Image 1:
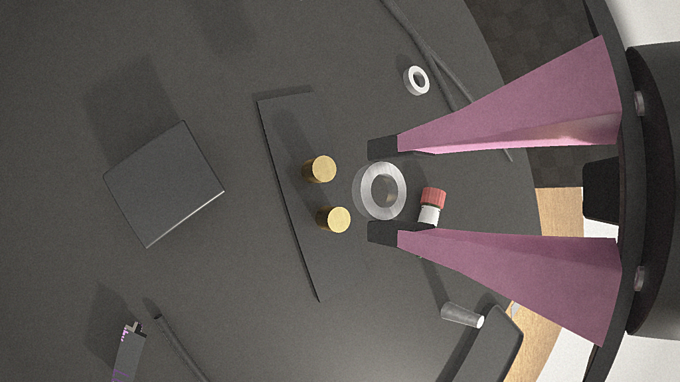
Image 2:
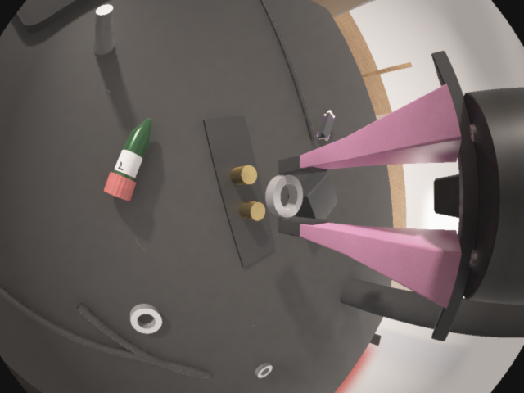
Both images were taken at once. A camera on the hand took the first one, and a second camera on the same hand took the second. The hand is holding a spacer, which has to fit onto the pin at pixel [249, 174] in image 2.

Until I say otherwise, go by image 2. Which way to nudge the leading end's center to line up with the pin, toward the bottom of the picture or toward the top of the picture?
Up
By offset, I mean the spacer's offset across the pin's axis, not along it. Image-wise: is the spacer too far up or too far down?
Too far down
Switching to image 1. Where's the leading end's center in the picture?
(375, 191)
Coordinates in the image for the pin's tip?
(339, 219)
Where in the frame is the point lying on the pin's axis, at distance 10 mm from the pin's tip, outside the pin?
(349, 221)
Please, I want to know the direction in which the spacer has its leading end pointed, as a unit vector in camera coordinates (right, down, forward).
[-0.49, 0.05, 0.87]
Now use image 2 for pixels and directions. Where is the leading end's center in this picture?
(280, 195)
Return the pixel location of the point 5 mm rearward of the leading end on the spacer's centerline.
(287, 196)
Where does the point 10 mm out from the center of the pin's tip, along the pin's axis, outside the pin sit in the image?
(257, 173)
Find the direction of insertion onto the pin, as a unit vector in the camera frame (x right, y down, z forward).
[-0.61, -0.02, 0.79]
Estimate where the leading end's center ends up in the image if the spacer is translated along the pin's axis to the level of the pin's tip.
(249, 194)
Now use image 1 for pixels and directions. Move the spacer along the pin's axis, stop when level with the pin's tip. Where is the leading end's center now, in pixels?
(338, 192)
